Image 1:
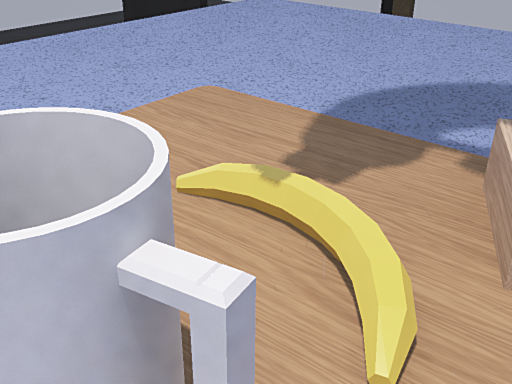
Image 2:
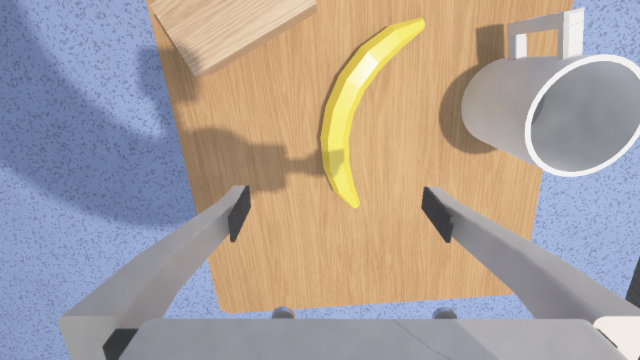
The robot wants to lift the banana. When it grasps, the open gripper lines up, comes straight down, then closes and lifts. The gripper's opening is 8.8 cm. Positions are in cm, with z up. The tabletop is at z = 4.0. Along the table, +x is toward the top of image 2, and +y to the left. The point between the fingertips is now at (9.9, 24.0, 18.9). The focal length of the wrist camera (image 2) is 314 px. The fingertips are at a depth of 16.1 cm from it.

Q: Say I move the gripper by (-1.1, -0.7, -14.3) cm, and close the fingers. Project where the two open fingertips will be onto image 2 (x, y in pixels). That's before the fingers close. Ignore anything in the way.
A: (289, 146) and (381, 147)

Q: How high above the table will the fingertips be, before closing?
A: 0.6 cm

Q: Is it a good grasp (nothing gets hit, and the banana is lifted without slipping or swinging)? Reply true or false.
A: true

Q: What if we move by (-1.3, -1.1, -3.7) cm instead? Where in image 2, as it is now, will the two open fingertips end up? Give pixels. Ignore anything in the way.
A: (281, 192) and (419, 193)

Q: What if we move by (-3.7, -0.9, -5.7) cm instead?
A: (282, 212) and (403, 212)

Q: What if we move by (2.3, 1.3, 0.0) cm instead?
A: (220, 152) and (401, 153)

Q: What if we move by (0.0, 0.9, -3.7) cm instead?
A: (247, 172) and (388, 173)
